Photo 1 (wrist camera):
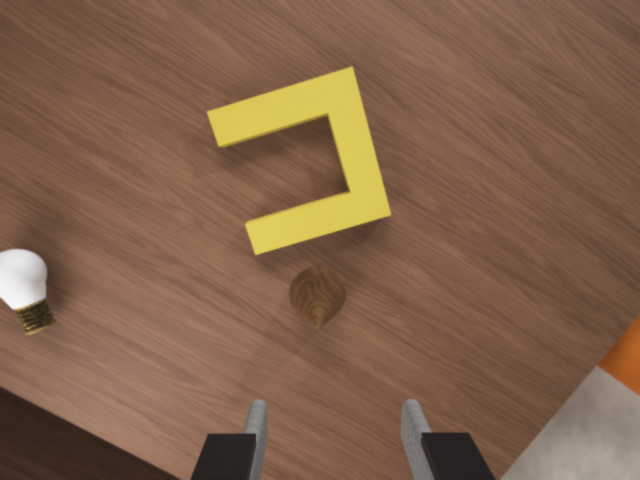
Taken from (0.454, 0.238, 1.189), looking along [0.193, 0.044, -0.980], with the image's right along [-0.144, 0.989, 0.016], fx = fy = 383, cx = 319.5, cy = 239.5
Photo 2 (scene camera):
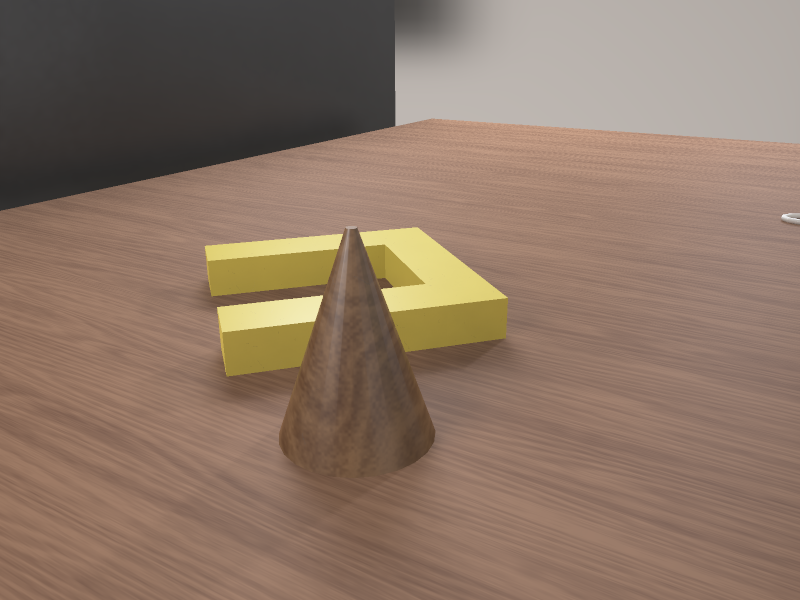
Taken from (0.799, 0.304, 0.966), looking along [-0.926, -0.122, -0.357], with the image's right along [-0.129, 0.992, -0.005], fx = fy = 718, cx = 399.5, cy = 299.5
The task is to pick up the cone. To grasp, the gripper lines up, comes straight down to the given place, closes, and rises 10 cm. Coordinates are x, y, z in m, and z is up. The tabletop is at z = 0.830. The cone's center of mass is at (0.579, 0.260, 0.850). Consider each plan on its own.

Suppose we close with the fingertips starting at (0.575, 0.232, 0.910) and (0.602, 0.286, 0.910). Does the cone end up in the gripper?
No.

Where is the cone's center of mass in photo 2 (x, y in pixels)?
(355, 381)

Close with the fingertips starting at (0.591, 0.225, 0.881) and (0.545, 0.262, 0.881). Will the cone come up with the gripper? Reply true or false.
false

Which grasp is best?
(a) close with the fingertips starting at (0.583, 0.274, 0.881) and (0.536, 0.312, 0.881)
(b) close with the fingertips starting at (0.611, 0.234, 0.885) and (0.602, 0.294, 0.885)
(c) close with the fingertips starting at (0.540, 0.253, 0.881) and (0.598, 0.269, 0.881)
(c)

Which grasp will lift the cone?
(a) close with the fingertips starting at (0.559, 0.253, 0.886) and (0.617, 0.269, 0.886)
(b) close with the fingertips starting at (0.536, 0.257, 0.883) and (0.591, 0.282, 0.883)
(a)
